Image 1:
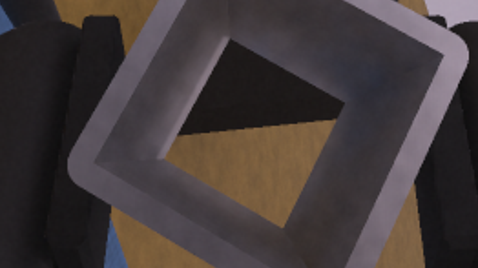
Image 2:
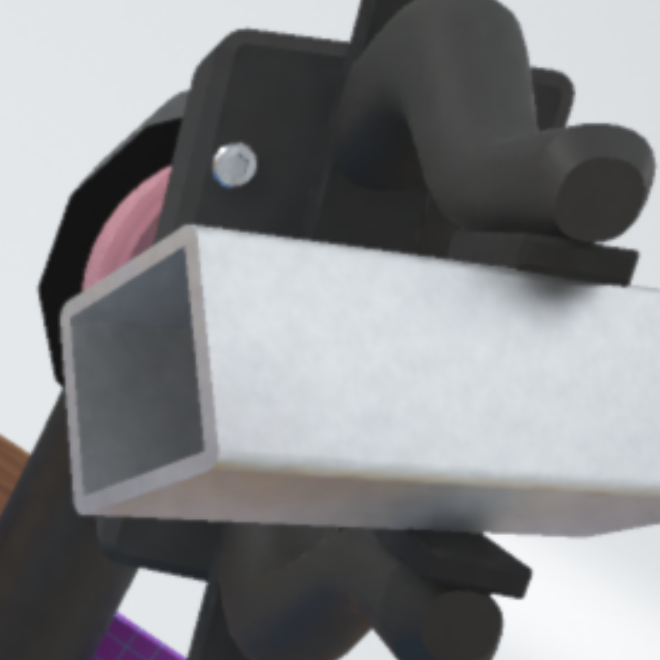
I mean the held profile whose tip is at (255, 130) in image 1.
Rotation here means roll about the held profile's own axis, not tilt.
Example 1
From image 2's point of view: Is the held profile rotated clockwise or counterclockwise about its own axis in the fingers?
counterclockwise
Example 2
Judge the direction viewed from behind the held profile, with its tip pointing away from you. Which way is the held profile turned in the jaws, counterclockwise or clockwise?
clockwise
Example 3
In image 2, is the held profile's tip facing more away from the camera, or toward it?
toward
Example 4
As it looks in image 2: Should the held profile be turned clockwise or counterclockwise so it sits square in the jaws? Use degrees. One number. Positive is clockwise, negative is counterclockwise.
+29
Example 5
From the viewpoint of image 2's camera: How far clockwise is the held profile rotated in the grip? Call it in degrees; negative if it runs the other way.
-29
